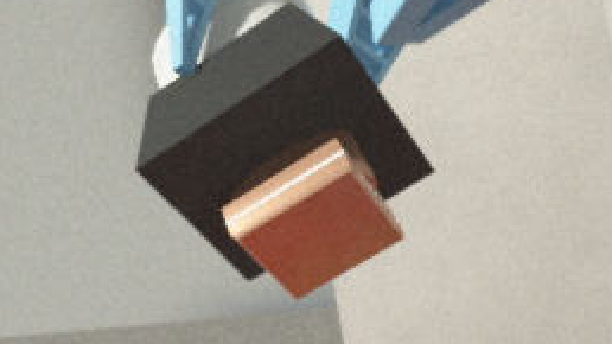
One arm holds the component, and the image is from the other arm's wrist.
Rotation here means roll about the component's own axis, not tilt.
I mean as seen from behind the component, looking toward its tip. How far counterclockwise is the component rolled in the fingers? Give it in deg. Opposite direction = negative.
15
